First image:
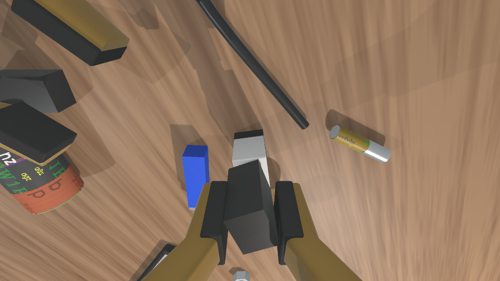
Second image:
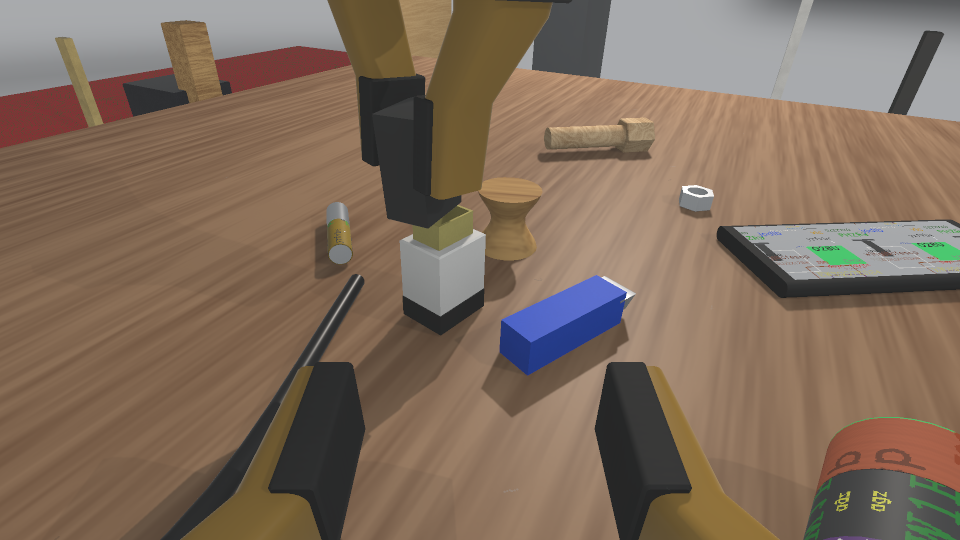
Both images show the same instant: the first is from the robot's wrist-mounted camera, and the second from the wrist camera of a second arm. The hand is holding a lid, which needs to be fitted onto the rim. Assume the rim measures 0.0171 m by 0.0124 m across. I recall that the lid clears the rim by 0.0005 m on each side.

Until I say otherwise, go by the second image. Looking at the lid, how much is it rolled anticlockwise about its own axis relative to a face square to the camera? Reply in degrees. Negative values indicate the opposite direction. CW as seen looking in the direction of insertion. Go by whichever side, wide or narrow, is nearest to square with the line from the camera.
-36

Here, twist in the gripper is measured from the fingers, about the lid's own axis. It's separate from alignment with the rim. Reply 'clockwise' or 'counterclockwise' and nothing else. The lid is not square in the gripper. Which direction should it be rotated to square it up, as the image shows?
clockwise

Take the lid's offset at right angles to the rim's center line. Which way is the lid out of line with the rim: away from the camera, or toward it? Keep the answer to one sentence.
It is out of line toward the camera.

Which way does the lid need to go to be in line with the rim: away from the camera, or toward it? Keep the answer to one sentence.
It needs to go away from the camera.

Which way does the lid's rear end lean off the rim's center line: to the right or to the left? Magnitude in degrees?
Left, 4°

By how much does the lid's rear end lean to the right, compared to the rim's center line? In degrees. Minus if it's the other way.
-4

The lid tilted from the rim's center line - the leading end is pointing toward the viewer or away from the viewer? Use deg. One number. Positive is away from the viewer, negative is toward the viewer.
+1

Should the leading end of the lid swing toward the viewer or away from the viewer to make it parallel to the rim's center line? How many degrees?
Toward, 1°

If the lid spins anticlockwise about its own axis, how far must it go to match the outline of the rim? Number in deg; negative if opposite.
-12
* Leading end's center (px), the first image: [250, 179]
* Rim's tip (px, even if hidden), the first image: [252, 185]
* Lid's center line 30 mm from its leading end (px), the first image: [252, 226]
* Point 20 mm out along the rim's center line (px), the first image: [252, 215]
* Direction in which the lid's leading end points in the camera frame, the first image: [-0.03, -0.46, 0.88]
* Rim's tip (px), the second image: [443, 213]
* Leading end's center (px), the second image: [425, 210]
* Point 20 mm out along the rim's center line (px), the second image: [442, 156]
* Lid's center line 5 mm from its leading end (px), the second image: [424, 196]
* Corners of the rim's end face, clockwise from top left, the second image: [412, 215], [447, 200], [473, 210], [438, 227]
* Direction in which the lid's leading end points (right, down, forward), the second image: [0.03, 0.83, 0.55]
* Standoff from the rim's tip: 3.6 mm
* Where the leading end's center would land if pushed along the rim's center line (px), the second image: [425, 220]
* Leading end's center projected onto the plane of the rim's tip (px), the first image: [250, 174]

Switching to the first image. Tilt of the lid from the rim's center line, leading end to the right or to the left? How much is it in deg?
Left, 1°

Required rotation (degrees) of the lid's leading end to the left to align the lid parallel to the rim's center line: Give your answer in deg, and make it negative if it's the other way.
-1
